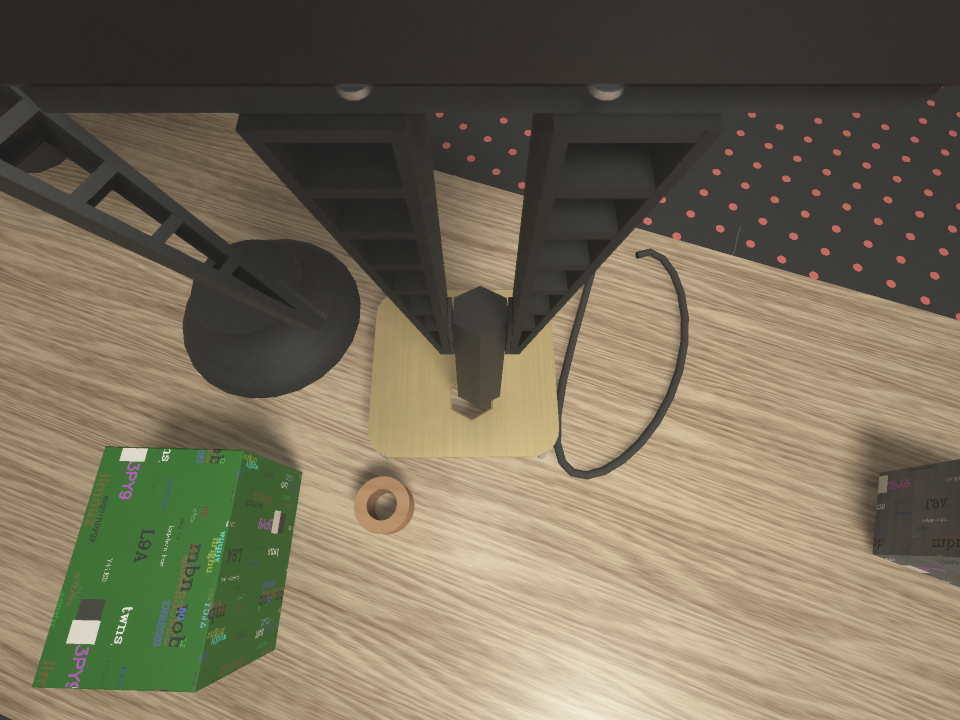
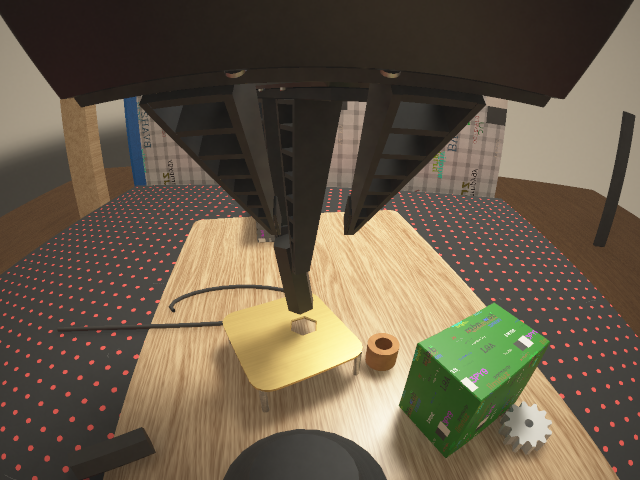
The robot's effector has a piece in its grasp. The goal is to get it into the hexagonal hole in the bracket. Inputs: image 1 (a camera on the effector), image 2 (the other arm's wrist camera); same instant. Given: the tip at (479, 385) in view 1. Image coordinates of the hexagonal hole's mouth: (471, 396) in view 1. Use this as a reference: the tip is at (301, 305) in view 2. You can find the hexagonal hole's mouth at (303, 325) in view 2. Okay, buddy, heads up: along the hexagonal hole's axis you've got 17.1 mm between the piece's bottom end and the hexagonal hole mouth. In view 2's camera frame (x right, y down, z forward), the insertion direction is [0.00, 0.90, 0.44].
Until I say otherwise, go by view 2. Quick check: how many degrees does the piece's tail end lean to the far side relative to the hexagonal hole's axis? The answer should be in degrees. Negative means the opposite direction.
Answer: -3

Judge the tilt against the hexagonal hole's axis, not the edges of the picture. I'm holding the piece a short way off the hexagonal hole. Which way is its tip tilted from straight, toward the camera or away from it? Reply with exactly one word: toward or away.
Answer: away

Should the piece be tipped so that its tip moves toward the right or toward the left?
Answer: Its tip should move toward the left.

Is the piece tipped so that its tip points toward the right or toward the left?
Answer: Its tip points toward the right.

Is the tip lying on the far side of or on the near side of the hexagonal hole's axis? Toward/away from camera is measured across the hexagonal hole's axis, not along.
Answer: far side

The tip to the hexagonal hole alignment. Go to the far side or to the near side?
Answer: near side

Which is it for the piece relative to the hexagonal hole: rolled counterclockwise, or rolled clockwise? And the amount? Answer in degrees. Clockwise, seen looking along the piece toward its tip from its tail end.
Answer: clockwise, 1°
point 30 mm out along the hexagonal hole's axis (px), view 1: (469, 375)
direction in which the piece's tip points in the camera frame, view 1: [-0.01, 0.49, 0.87]
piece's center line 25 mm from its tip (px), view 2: (295, 278)
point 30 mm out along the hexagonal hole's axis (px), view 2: (302, 293)
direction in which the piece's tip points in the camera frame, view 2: [0.14, 0.86, 0.49]
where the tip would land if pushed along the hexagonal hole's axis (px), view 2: (301, 322)
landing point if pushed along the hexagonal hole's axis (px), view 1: (479, 396)
